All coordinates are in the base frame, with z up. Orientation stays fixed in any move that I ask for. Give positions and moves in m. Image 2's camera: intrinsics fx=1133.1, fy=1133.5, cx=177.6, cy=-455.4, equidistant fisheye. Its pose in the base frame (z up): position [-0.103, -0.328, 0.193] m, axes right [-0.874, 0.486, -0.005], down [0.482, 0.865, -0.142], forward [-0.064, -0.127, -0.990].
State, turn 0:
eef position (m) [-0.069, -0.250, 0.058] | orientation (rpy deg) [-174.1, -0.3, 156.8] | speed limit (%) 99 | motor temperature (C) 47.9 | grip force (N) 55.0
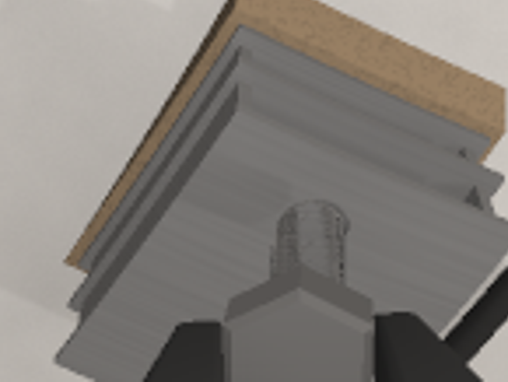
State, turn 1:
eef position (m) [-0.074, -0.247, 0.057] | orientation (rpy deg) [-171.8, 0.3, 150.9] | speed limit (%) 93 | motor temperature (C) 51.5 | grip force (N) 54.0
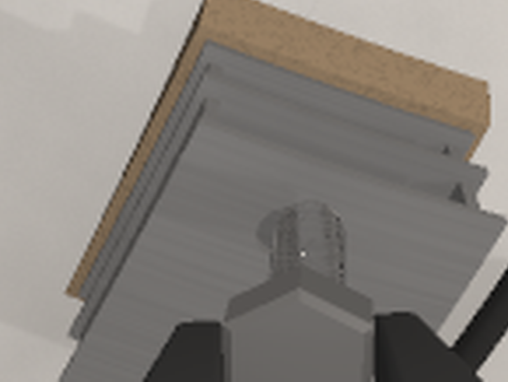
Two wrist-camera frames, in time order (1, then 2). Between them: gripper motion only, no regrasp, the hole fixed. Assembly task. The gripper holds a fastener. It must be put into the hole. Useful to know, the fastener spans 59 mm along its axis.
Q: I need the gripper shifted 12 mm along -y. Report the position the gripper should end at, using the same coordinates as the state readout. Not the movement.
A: [-0.074, -0.259, 0.057]

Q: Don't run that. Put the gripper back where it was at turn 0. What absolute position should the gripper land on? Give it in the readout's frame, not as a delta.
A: [-0.069, -0.250, 0.058]
